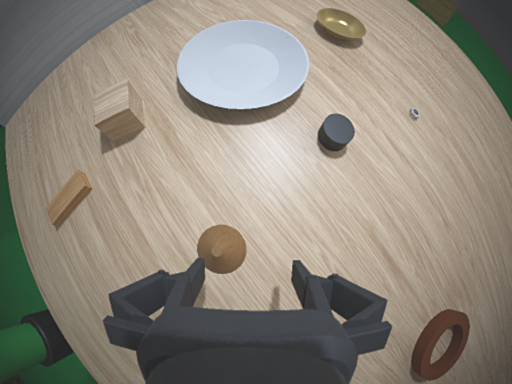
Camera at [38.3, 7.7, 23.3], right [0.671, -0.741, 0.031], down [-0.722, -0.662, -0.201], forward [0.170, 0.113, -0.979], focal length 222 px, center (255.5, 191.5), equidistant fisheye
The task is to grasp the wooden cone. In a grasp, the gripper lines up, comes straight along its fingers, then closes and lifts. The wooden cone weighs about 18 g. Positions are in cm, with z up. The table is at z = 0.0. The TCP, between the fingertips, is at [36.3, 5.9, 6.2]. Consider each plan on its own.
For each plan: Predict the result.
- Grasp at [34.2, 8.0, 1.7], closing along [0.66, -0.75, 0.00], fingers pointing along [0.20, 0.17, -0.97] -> It slips out of the fingers as they lift.
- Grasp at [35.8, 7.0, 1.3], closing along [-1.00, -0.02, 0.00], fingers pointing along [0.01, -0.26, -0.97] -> It slips out of the fingers as they lift.
